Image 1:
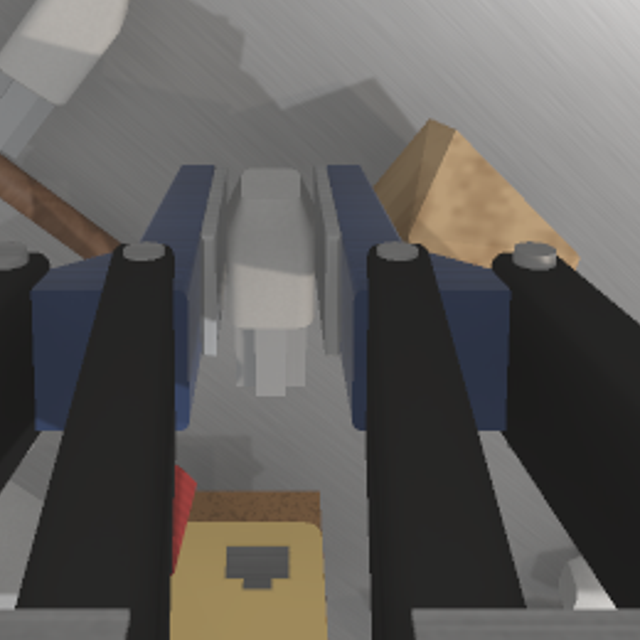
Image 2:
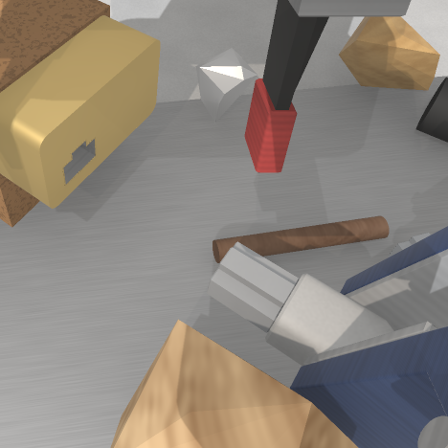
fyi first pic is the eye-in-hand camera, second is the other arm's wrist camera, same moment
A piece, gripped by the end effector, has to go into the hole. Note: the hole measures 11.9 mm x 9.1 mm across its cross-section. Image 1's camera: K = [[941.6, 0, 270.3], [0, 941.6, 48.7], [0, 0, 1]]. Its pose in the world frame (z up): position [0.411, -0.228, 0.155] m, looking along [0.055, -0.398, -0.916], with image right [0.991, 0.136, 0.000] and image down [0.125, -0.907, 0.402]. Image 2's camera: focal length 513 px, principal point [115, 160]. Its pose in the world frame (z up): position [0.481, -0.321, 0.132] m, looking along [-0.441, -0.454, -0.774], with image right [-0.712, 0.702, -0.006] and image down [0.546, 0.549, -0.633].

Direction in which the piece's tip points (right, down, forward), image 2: [-0.79, -0.47, 0.39]

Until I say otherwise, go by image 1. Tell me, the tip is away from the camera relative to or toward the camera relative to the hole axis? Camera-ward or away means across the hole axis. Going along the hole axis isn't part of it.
Away

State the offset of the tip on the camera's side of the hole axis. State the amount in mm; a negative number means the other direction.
-3
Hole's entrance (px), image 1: [257, 562]
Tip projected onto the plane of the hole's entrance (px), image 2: [74, 174]
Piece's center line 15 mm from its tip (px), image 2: [283, 306]
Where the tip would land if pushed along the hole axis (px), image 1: [270, 548]
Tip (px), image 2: [221, 266]
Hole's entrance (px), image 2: [80, 161]
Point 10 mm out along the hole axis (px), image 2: [111, 180]
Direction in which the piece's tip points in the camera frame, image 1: [0.00, 0.92, 0.40]
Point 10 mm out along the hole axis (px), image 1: [257, 524]
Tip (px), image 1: [270, 373]

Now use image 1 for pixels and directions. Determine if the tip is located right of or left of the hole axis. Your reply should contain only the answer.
Right

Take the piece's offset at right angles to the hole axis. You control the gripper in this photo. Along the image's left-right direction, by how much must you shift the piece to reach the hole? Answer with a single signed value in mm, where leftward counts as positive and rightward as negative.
+2 mm

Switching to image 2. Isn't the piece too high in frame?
No
